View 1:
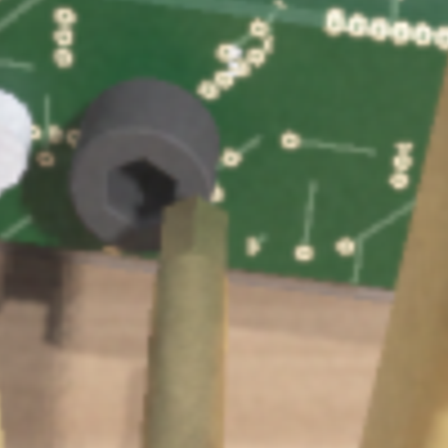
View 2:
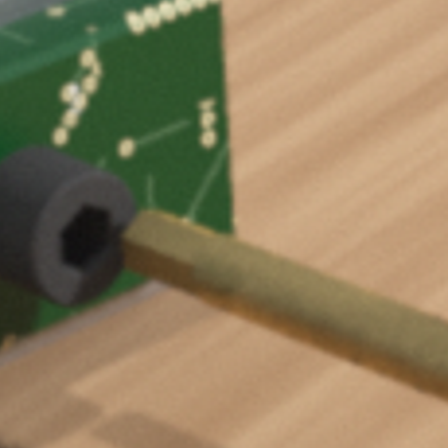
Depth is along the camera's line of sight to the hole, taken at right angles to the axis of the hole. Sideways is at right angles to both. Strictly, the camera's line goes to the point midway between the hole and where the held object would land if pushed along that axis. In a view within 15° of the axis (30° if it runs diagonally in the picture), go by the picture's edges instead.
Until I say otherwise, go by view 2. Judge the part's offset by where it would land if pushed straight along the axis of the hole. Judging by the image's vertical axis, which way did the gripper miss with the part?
Up

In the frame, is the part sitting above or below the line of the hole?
Above

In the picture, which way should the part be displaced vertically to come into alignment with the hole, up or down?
Down

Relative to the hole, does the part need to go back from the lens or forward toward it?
Forward toward the lens, 5.0 mm.

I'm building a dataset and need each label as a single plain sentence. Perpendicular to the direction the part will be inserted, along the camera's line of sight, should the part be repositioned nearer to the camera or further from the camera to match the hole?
It should be repositioned nearer to the camera.

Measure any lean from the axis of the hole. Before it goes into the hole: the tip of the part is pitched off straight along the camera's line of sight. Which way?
Toward the lens

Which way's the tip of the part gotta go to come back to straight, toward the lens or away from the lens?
Away

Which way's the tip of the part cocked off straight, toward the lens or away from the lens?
Toward

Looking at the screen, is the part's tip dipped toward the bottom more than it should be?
Yes

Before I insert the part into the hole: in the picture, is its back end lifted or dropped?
Lifted
